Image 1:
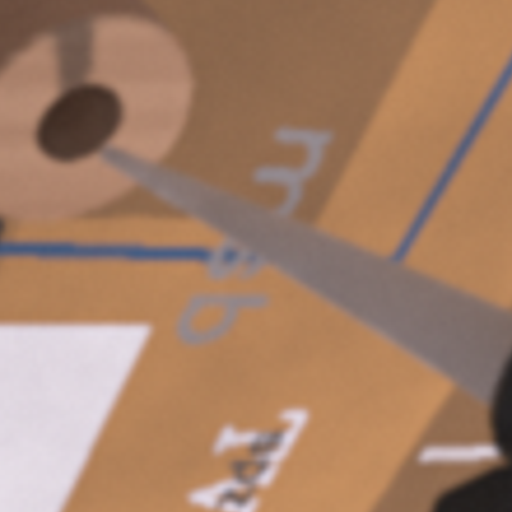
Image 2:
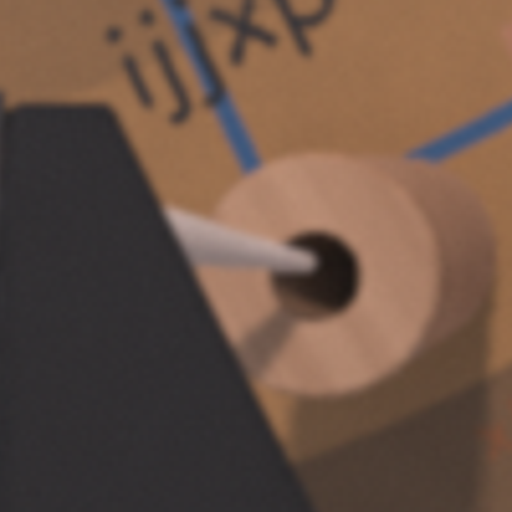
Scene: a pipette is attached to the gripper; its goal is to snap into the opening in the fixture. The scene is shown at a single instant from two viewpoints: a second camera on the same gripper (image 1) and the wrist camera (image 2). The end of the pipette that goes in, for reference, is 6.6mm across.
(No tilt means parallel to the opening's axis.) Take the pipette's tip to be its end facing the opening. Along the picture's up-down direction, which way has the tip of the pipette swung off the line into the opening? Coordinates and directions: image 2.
Downward

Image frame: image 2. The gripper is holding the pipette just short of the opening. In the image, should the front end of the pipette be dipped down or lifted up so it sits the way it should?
up

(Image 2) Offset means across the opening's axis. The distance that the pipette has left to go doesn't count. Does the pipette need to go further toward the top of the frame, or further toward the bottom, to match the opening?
Further toward the bottom

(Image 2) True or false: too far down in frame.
False

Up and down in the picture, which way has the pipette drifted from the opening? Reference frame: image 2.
Up

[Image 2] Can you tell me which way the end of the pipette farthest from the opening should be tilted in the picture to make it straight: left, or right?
Right

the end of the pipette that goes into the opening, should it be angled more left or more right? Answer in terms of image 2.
left

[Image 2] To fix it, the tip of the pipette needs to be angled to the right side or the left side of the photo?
It needs to be angled to the left side.
